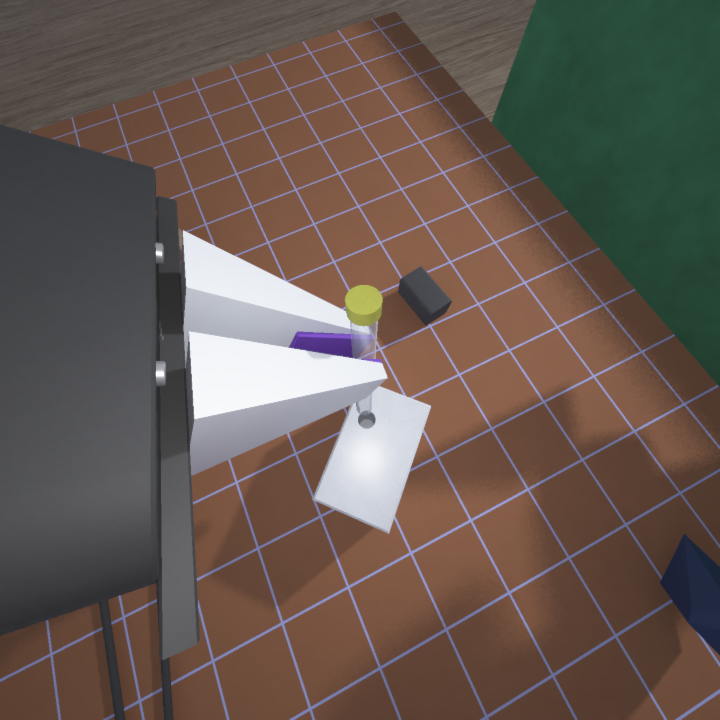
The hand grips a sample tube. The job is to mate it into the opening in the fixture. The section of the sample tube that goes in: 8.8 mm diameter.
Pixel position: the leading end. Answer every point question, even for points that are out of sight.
(364, 408)

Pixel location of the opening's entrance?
(366, 419)

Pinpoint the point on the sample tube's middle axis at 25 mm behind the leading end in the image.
(364, 392)

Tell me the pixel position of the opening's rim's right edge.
(375, 419)

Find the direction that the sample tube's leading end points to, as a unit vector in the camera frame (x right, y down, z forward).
[0.01, 0.45, 0.89]

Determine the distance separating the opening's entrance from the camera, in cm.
19.4 cm

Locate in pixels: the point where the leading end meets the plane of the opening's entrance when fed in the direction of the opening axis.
(364, 413)

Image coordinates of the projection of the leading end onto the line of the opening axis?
(366, 415)

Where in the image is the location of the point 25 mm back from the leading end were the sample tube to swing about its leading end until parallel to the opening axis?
(363, 400)

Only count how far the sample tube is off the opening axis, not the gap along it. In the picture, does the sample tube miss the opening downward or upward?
It misses upward in the picture.

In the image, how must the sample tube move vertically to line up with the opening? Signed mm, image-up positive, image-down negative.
-3.9 mm

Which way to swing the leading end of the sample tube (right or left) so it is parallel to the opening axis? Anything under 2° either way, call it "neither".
neither

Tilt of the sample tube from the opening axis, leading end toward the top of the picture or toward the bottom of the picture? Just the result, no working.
down
